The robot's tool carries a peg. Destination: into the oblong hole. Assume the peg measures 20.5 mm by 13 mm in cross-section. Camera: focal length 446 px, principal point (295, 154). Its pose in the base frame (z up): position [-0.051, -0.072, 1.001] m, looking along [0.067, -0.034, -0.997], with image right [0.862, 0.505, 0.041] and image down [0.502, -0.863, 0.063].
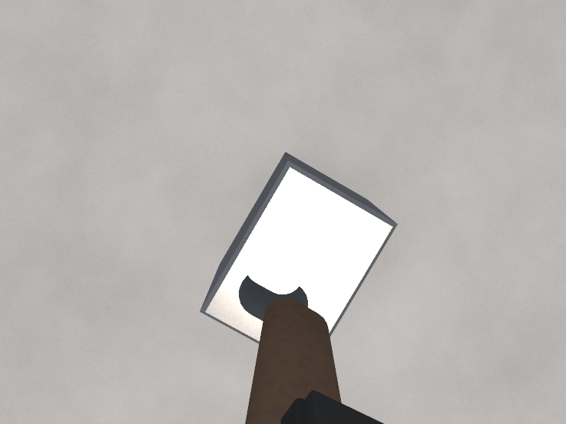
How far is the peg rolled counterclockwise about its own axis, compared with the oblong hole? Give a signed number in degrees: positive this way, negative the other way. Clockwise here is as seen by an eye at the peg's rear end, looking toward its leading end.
0
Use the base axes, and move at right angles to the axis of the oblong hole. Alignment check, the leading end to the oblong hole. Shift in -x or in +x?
-x
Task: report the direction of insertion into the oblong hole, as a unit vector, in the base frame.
[0.00, 0.00, -1.00]
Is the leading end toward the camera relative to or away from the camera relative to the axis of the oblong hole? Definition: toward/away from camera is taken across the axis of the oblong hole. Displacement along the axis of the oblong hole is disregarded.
Away
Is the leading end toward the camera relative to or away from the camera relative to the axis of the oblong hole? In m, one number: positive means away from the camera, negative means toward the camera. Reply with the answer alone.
0.0045
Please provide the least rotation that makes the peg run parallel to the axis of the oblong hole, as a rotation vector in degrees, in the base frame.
[0, 3, 0]
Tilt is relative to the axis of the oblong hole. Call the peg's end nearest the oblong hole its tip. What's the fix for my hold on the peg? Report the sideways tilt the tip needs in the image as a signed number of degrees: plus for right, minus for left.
-2°
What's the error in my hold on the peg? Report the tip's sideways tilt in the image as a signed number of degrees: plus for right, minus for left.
2°
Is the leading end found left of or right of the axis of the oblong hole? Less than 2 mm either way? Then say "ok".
Right
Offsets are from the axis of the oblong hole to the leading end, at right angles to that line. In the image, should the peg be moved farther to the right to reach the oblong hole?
No
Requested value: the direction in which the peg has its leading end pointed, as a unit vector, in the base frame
[0.05, 0.00, -1.00]
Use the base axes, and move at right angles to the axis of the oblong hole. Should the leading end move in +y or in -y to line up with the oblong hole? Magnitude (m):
+y, 0.0002 m
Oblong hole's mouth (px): (273, 299)
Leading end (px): (296, 325)
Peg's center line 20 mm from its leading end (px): (296, 358)
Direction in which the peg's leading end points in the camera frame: [0.00, -0.04, 1.00]
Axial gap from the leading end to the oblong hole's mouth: 0.0098 m
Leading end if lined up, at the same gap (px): (273, 312)
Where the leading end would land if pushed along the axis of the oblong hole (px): (294, 311)
